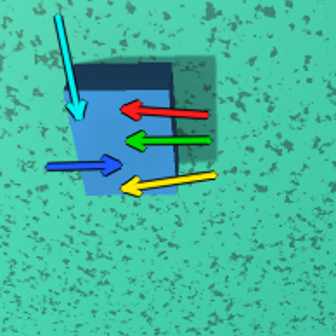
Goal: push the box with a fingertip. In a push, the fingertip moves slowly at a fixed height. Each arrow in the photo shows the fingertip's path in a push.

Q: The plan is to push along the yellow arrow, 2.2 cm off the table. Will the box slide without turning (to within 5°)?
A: No.
